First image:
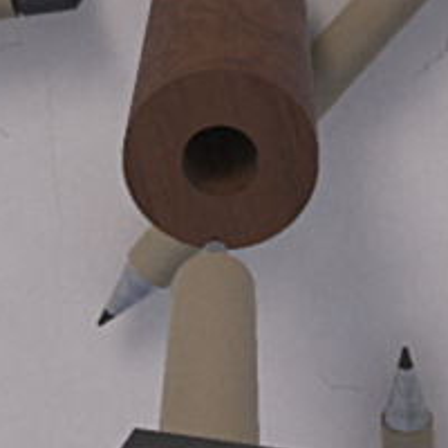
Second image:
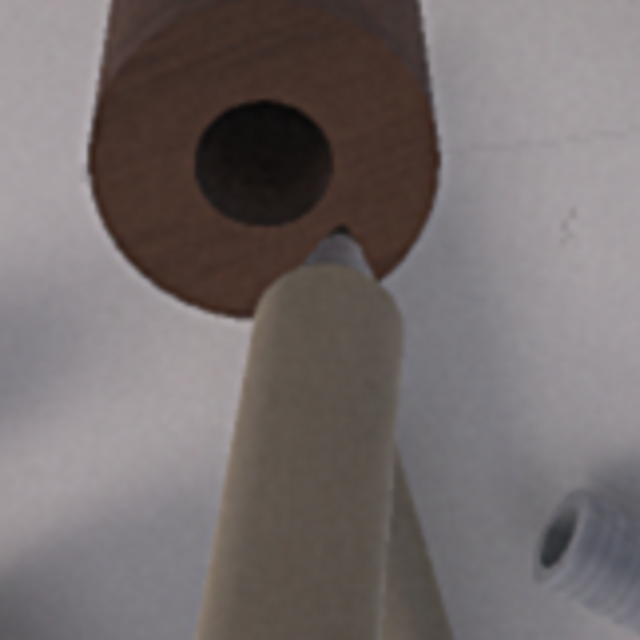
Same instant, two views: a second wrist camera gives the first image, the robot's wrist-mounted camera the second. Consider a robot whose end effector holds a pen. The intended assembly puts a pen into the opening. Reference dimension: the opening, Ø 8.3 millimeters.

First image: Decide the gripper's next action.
Swing the pen's tail end 4.5° away from the viewer, pivoting on its leading end. Move the pen 4.4 mm toward the viewer. Then push it straight in.
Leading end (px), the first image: (215, 240)
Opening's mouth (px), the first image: (220, 161)
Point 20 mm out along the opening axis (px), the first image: (215, 250)
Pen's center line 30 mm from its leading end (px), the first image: (210, 383)
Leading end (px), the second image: (342, 230)
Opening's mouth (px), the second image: (263, 164)
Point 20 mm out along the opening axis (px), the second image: (262, 323)
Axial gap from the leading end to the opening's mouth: 9.3 mm
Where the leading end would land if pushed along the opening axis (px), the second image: (338, 160)
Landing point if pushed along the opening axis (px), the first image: (217, 199)
